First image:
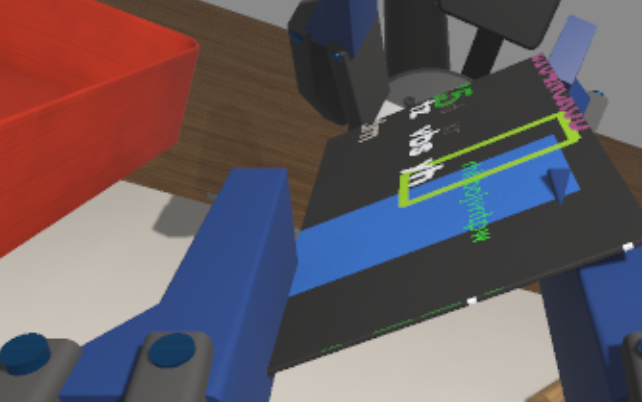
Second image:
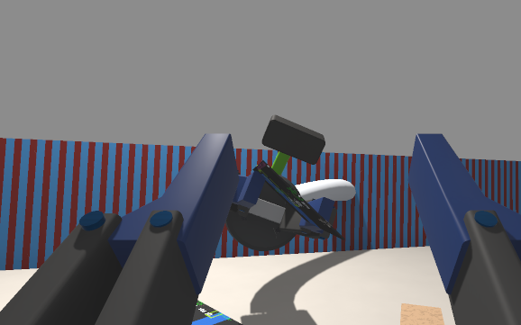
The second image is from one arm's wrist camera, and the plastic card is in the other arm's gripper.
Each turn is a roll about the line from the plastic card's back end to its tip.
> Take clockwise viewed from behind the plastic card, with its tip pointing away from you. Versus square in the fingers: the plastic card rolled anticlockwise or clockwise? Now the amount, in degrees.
23° anticlockwise

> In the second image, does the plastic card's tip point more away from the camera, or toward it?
Toward
